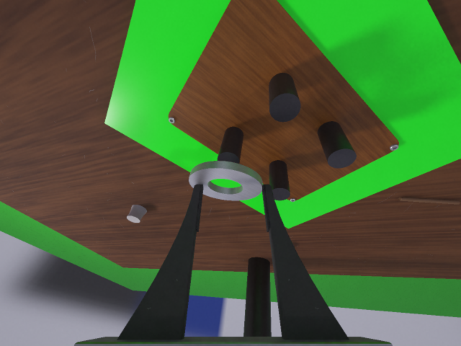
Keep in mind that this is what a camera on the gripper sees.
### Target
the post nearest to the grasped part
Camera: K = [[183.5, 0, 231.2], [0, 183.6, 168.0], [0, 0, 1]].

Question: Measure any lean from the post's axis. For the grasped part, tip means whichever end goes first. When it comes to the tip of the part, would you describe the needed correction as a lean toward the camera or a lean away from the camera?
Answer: Away

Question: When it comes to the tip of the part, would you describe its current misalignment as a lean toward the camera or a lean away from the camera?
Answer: Toward

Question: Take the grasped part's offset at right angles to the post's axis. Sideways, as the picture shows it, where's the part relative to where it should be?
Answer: Too far right

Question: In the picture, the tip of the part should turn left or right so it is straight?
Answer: right
